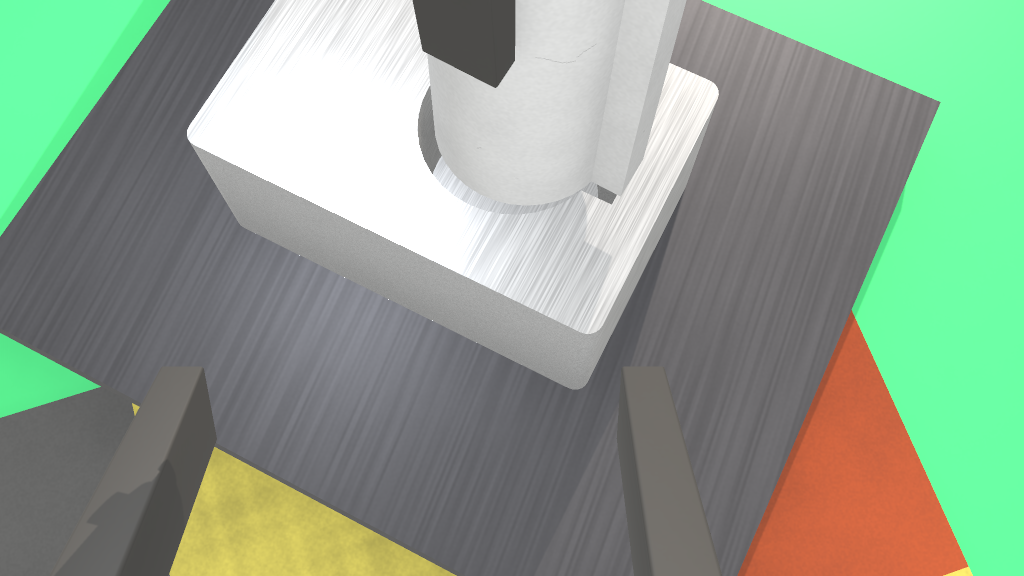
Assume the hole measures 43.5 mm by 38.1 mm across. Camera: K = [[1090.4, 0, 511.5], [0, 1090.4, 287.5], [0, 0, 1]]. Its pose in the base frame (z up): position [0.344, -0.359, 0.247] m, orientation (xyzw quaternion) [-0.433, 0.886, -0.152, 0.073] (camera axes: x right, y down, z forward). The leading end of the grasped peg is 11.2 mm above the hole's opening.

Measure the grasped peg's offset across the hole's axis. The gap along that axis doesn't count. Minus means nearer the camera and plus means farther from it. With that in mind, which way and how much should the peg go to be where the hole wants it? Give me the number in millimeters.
+5.7 mm
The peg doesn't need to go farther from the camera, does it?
Yes, it does.
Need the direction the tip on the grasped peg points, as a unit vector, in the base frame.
[-0.02, 0.03, -1.00]
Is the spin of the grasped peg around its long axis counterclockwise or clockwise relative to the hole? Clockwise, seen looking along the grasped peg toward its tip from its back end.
clockwise
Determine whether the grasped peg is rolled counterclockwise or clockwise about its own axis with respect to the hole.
clockwise
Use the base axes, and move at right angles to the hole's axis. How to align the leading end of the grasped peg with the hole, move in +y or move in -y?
-y
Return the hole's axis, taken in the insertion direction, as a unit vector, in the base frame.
[0.00, 0.00, -1.00]
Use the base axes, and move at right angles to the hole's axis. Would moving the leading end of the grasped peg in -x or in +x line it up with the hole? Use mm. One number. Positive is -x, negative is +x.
-5.8
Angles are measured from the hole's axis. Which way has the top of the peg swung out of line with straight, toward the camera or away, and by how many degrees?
Away from the camera, 2°
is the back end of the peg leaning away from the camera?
yes
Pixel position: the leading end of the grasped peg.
(525,124)
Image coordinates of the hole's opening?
(514,125)
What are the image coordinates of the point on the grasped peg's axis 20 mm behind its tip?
(528,65)
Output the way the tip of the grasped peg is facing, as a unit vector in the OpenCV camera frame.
[-0.02, 0.36, 0.93]
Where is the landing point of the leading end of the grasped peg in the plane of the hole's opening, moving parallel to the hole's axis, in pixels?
(524,151)
